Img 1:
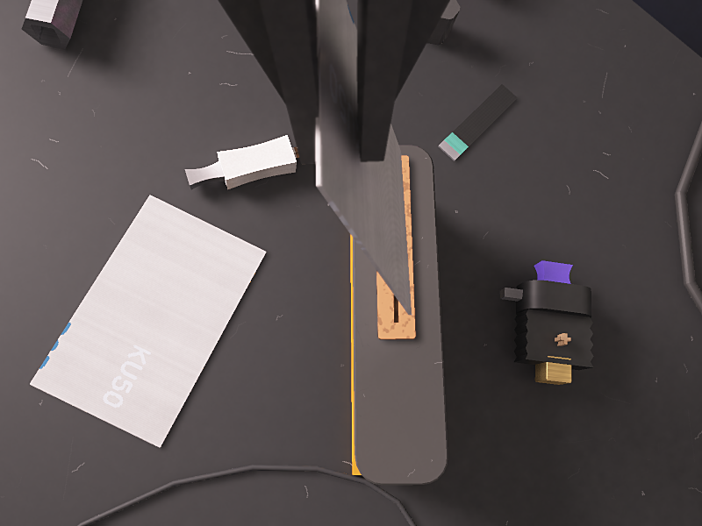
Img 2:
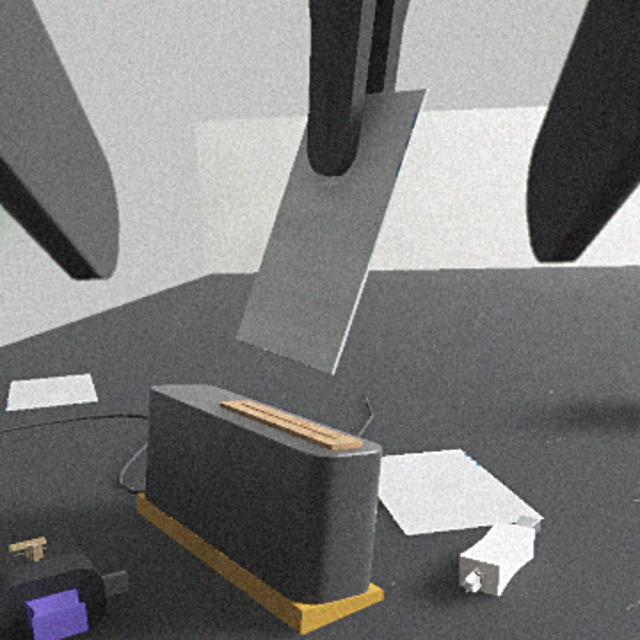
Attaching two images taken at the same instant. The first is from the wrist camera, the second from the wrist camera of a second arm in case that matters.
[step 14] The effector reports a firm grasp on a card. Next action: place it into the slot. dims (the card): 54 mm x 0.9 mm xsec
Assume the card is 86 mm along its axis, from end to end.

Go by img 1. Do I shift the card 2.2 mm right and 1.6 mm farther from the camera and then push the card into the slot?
No. That move goes the wrong way. Swing the card's rear end 15 degrees right, pivoting on its tip. Shift the card 2.2 mm left and 1.6 mm farther from the camera. Then guide it straight in.
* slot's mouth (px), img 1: (394, 243)
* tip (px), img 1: (404, 229)
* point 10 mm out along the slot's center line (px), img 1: (396, 233)
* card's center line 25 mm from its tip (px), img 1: (388, 194)
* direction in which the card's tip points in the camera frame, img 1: [0.26, 0.32, 0.91]
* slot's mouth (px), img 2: (284, 419)
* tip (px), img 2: (280, 355)
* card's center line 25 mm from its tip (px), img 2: (305, 280)
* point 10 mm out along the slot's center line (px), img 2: (286, 389)
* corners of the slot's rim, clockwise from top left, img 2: (240, 404), (244, 404), (336, 438), (332, 438)
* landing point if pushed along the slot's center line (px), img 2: (276, 418)
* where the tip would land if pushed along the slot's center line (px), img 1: (399, 249)
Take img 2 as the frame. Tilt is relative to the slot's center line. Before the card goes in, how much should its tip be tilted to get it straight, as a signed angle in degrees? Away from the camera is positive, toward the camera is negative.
+6°
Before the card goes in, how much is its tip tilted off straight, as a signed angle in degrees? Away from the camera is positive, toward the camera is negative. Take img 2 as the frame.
-6°
